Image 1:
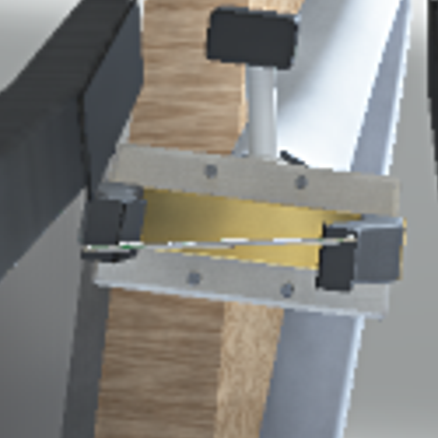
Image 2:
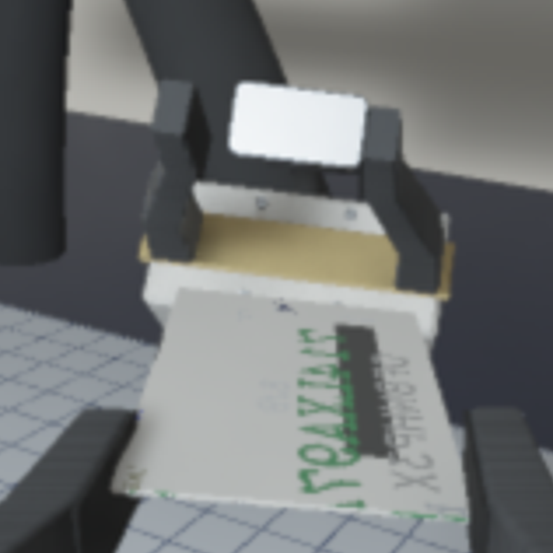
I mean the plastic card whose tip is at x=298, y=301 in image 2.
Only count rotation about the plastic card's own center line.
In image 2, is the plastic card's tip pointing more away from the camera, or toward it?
Away
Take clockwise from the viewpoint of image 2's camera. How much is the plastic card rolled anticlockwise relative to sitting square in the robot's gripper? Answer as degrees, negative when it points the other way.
-8.4
